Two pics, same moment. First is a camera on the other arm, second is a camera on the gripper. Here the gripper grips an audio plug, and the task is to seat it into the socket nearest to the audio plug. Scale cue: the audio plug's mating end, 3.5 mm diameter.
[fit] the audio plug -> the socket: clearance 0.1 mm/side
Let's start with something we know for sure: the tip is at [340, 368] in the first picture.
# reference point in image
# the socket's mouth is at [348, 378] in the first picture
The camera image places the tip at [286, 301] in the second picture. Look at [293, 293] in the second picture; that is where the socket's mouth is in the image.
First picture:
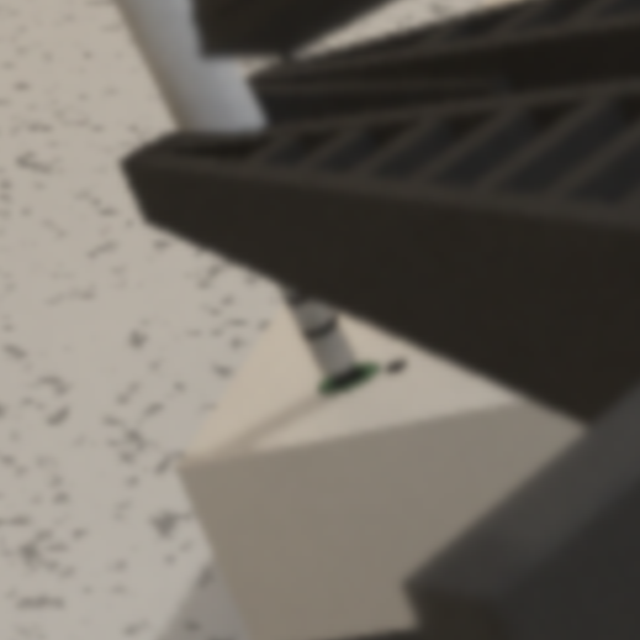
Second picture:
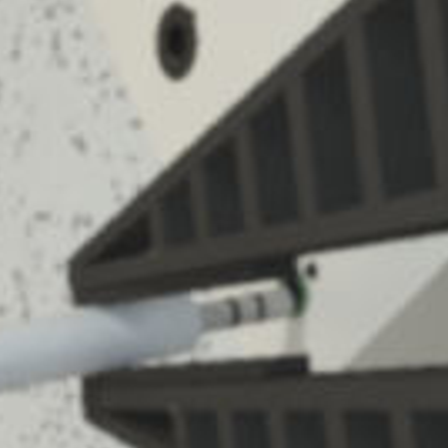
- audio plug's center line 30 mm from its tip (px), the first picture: [193, 70]
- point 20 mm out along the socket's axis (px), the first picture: [265, 175]
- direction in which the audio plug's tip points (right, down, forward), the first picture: [0.41, 0.79, 0.46]
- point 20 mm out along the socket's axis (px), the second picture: [143, 308]
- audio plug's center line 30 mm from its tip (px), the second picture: [55, 347]
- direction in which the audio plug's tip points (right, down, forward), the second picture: [0.86, -0.15, 0.48]
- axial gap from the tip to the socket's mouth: 1.5 mm
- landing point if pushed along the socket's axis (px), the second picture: [297, 300]
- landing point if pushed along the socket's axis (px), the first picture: [346, 383]
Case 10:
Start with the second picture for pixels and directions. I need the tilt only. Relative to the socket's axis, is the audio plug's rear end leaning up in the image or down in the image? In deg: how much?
down, 4.4°
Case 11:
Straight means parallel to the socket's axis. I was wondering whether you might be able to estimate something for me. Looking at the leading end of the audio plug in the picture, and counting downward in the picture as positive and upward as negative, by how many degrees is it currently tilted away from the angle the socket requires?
-4.4°
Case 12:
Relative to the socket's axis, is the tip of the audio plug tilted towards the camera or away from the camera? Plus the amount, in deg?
away, 0.1°
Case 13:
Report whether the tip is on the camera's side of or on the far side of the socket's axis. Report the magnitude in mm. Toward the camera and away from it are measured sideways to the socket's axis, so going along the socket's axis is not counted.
camera's side, 0.6 mm
